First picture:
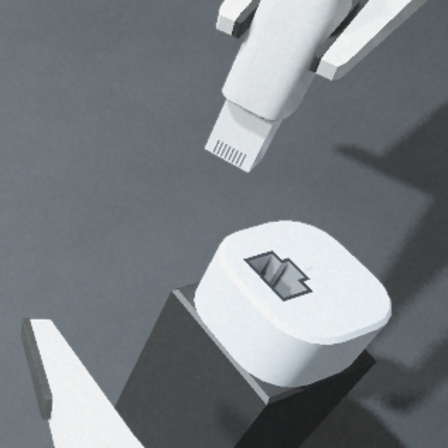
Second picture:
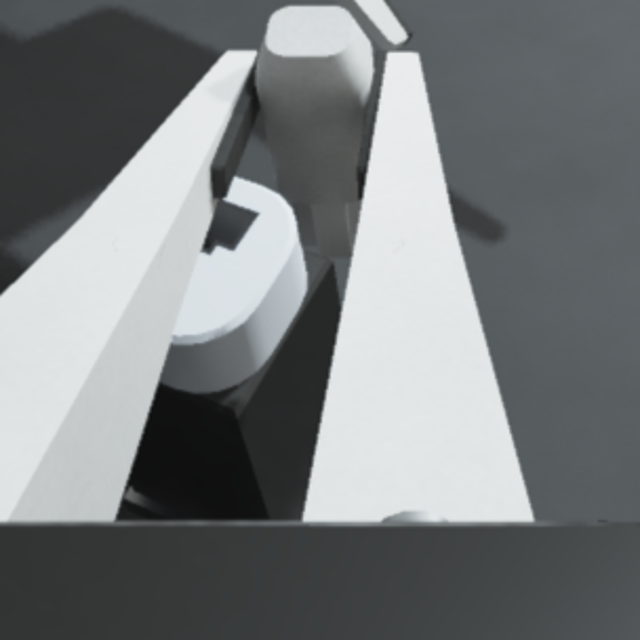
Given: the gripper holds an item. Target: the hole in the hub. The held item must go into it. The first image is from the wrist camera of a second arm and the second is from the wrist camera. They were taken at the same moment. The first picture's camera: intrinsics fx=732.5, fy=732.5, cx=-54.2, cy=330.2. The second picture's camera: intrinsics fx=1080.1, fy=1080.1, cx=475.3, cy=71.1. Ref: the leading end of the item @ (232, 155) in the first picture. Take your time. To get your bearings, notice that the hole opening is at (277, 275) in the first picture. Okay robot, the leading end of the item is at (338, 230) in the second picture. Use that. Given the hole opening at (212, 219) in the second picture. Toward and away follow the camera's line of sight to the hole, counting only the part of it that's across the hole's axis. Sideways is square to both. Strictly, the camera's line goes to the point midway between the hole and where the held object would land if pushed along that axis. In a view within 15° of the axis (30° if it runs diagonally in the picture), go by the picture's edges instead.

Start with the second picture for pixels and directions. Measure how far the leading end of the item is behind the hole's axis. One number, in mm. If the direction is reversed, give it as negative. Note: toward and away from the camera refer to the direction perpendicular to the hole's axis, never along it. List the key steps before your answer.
The second picture: tip at (338, 230), hole at (212, 219)
The first picture: tip at (232, 155), hole at (277, 275)
Let g be the gap along the axis, d the offset away from the second picture's camera, and s the offset to the right in the second picture
s ≈ 19.9 mm
In the second picture it looks -7.4 mm out along the axis: 0.63 g + 0.78 d - 0.06 s = -7.4
In the first picture it looks 19.6 mm out along the axis: 0.79 g - 0.61 d - 0.12 s = 19.6
Solving: g = 13.4 mm, d = -18.7 mm
=> -18.7
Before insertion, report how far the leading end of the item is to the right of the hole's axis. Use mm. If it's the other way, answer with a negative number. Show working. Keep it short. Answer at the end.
Tip at (338, 230), hole at (212, 219)
Gap along the axis ≈ 13.4 mm
Pushed straight in, it lands at (345, 277)
Its miss has a component of 117.2 px to the right
Scale that way ≈ 5.9 px/mm
Offset = 117.2 / 5.9 = 19.9 mm
=> +19.9
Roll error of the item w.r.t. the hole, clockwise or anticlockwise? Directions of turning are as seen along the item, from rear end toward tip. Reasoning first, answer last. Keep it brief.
Across its tip, its midline runs from (302, 230) to (374, 230)
Matched to the hole, that would run from (306, 219) to (371, 241)
So it's rolled about 23° anticlockwise
=> Anticlockwise
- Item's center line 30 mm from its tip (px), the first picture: (290, 36)
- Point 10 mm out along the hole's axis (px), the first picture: (297, 243)
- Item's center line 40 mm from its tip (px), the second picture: (312, 52)
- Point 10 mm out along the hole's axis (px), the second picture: (202, 184)
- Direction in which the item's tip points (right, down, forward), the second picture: [0.00, 0.70, 0.71]
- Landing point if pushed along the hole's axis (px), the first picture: (211, 199)
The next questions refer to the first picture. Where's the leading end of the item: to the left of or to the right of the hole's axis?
Left
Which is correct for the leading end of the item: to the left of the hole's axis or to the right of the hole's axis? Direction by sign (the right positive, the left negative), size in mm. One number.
-21.8
